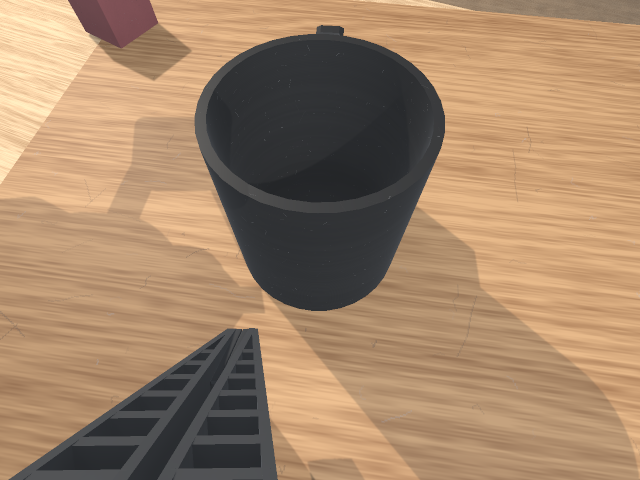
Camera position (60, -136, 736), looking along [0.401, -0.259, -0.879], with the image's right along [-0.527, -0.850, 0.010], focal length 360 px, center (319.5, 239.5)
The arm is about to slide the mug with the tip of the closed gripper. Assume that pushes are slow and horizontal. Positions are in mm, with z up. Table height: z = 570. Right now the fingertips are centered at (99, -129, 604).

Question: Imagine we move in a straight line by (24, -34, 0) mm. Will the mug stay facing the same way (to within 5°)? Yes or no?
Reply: Yes

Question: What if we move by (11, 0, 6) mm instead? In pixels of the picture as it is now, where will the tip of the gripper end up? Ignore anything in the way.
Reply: (226, 311)

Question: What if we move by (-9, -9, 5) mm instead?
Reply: (276, 347)
